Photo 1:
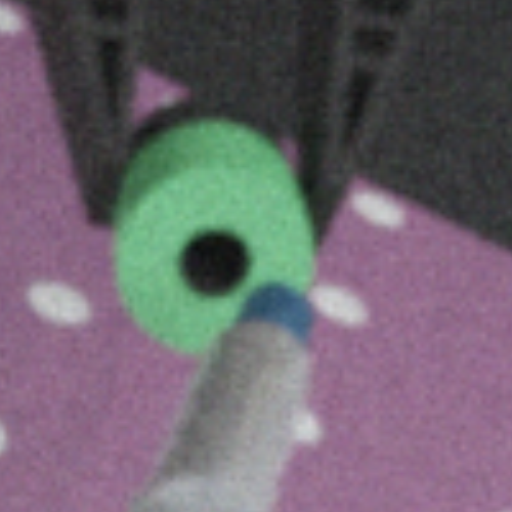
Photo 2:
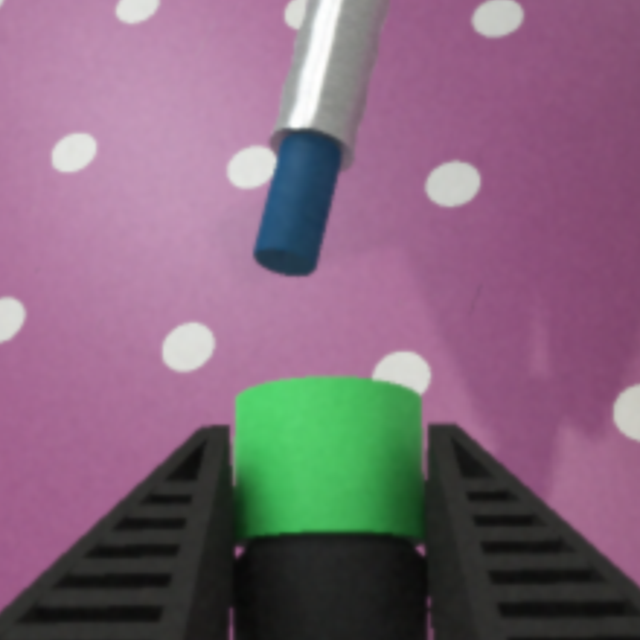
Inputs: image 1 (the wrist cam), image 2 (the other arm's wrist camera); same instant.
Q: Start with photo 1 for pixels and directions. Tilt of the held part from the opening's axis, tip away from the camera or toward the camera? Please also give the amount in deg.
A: Away, 3°

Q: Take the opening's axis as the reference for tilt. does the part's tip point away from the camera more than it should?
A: yes

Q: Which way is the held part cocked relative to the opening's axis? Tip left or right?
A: Right

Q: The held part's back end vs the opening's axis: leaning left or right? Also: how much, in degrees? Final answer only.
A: Left, 12°

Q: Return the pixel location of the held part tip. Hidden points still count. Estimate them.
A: (276, 316)

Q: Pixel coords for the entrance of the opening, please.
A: (214, 263)

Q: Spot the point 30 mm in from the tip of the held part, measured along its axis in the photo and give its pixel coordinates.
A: (219, 469)

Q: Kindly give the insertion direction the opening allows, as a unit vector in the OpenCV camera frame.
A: [0.01, -0.51, 0.86]

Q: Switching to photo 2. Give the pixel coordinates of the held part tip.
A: (284, 263)

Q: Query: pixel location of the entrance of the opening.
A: (328, 402)

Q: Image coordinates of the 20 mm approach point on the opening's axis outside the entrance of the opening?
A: (326, 210)

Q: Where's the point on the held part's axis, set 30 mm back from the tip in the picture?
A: (346, 7)

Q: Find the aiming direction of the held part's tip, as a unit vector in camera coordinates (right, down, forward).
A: [-0.21, 0.94, -0.27]

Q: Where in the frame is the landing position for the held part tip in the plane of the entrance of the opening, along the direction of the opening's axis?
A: (283, 399)

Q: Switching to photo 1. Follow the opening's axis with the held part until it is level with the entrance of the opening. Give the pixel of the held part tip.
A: (262, 259)
